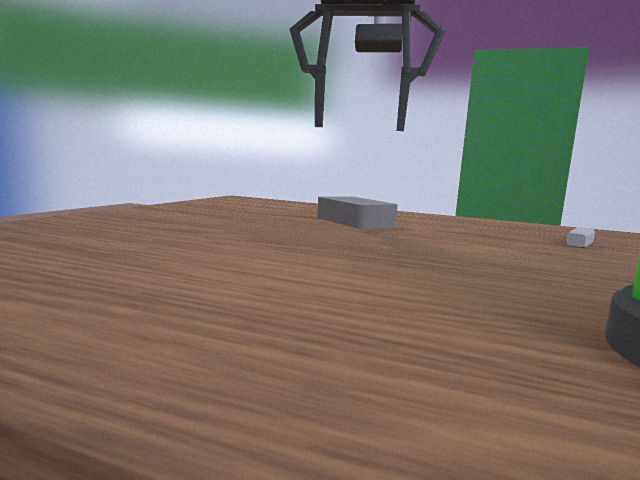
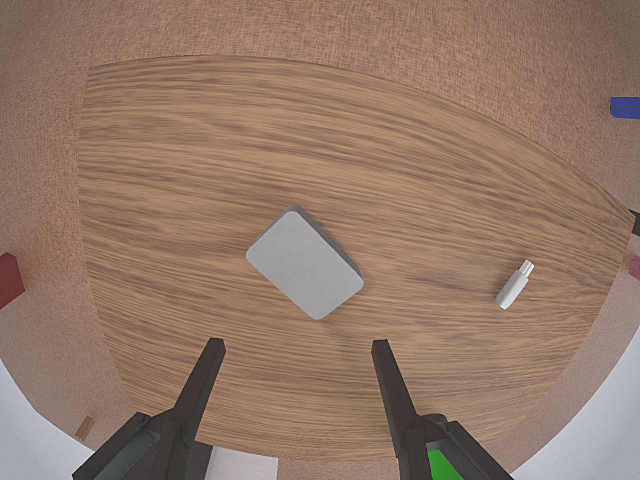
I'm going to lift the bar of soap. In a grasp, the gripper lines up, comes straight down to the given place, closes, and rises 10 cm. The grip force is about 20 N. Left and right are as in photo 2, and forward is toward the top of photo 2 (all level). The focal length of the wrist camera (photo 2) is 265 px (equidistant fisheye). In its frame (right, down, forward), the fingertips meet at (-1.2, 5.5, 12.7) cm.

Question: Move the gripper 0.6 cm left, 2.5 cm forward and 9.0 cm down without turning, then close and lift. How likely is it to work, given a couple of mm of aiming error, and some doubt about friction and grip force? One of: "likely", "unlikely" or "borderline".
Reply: borderline

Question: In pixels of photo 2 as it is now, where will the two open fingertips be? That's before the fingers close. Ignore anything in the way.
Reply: (245, 242) and (344, 241)

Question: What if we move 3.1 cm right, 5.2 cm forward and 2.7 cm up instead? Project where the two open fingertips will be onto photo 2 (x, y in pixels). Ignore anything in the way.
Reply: (260, 287) and (477, 280)

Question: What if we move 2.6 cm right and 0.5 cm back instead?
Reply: (273, 354) and (416, 349)
